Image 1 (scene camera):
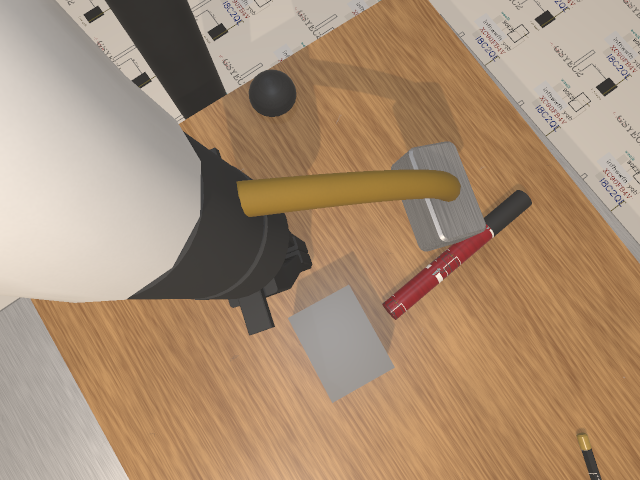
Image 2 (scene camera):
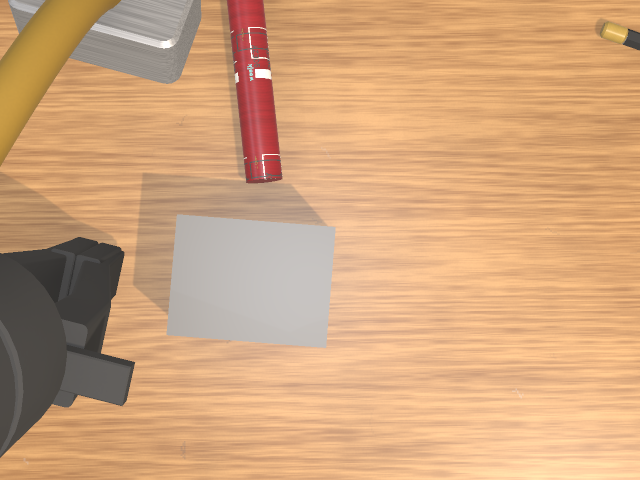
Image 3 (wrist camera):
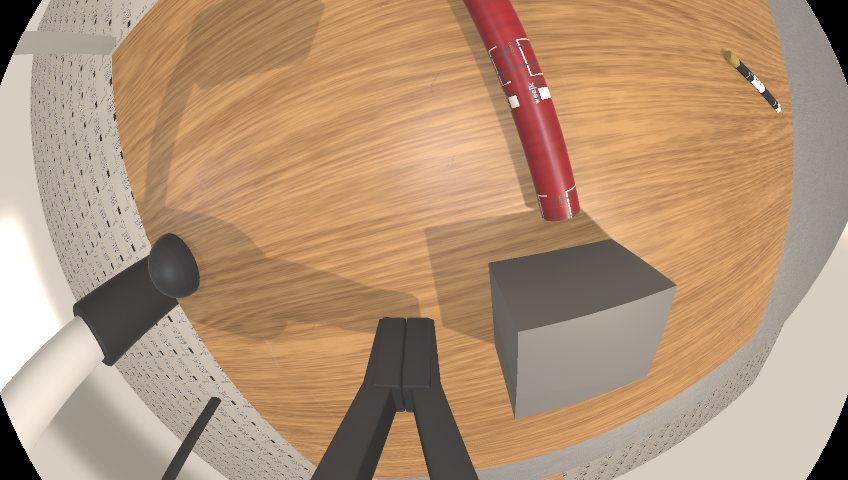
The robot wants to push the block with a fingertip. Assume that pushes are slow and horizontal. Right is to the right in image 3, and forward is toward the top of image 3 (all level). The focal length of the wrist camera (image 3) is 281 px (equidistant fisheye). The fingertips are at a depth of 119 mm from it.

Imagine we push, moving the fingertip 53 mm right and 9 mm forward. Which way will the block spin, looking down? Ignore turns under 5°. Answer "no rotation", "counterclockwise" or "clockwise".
no rotation

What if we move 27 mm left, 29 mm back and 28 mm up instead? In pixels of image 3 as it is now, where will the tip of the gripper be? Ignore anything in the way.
(344, 418)

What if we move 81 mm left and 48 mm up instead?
(199, 386)

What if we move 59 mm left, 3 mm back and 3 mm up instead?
(285, 334)
